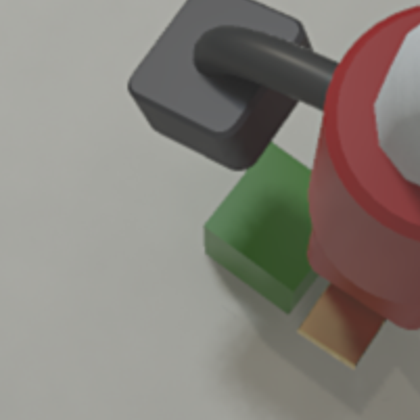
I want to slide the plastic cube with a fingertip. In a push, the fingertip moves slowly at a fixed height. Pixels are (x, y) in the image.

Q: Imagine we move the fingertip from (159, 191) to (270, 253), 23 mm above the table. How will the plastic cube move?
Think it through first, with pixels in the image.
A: In the image, it goes mostly right.
The center of mass is at (279, 229).
The push's line passes below the center of mass.
Pushing right, below the center of mass, turns it counterclockwise.
Answer: It slides, and turns counterclockwise by about 35° (seen from above).
